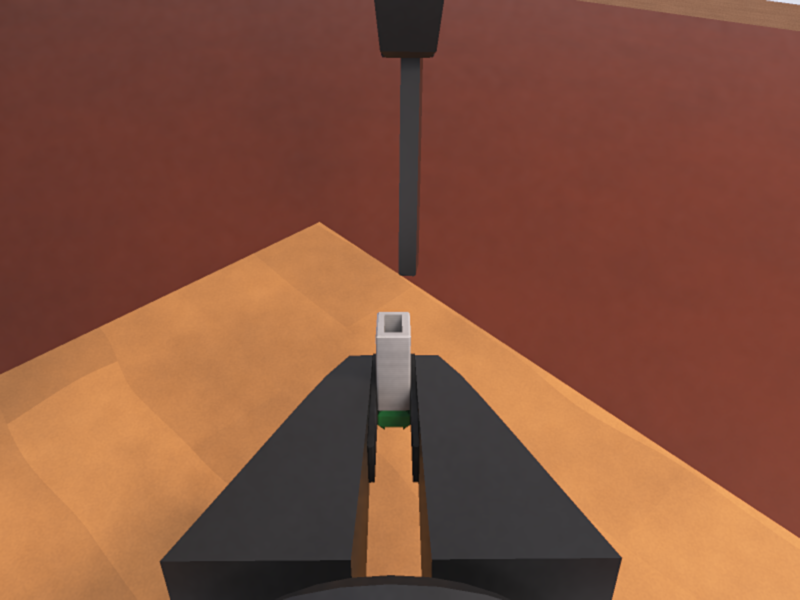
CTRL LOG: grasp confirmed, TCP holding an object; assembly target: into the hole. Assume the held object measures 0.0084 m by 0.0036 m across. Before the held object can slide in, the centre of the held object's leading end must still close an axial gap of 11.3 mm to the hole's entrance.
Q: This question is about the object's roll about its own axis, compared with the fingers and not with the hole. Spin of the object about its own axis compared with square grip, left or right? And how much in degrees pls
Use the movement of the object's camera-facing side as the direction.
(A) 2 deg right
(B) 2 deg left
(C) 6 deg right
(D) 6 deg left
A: D
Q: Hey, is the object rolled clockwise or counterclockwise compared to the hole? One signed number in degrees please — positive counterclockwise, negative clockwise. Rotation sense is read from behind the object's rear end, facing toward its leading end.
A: -6
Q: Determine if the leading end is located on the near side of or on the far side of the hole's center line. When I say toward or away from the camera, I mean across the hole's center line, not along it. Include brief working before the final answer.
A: Leading end at (408, 270), hole at (393, 323)
Gap along the axis ≈ 11.3 mm
Pushed straight in, it lands at (408, 319)
Its miss has a component of 3.9 px to the far side
Scale that way ≈ 2.04 px/mm
Offset = 3.9 / 2.04 = 1.9 mm
So: far side
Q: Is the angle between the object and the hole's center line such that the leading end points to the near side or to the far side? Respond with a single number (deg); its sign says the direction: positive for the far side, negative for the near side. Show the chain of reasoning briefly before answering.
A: If it were straight, the object would be seen about 69° from end-on
It's seen about 74° from end-on
Its rear end leans 74 - 69 = 5° to the far side, so its leading end points to the near side
So: -5
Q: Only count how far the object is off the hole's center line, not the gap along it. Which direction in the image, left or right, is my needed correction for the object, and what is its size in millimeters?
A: Left, 3.3 mm
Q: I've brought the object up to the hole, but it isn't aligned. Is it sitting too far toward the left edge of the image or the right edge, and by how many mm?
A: The right edge, 3.3 mm
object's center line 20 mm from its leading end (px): (410, 174)
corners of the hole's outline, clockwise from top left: (384, 314), (402, 314), (402, 332), (383, 332)
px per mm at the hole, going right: 4.6
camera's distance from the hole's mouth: 12.7 cm
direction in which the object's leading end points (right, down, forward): [-0.01, 0.94, 0.33]
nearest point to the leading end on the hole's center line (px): (392, 274)
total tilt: 5 deg
